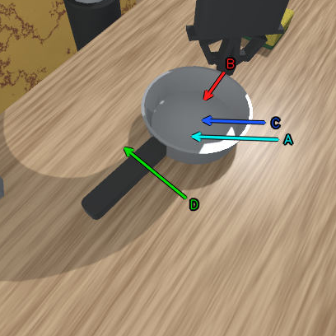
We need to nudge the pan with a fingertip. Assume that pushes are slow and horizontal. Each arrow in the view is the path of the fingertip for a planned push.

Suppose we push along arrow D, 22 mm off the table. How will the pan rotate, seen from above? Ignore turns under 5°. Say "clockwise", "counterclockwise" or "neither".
clockwise

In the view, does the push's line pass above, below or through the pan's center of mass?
Below it

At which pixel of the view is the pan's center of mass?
(190, 122)

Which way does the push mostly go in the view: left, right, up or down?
left

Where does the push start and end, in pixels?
From (185, 197) to (125, 148)
